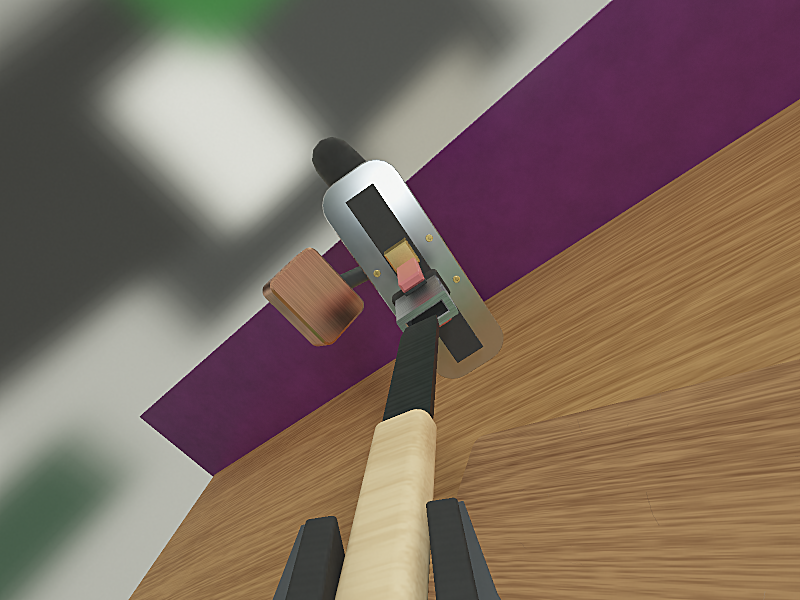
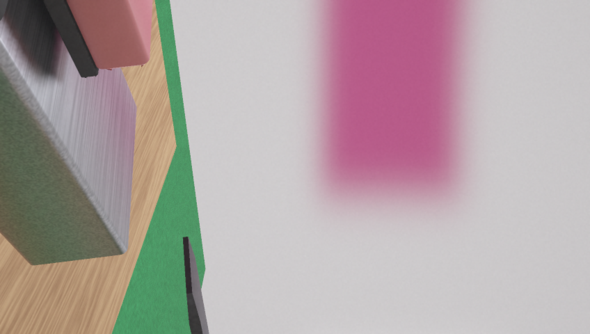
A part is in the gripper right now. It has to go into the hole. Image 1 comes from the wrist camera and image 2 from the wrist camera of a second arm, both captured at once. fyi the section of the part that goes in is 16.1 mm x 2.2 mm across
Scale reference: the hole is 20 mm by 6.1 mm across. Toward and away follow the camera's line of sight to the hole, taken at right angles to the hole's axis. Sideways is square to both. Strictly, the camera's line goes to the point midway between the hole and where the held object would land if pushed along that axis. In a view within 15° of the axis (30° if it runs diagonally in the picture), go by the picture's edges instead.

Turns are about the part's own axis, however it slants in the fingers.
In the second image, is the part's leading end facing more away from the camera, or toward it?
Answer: Toward
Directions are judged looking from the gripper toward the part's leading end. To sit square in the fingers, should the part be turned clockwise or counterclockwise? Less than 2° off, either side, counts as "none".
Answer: Clockwise
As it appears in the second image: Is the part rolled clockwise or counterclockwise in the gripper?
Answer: Clockwise
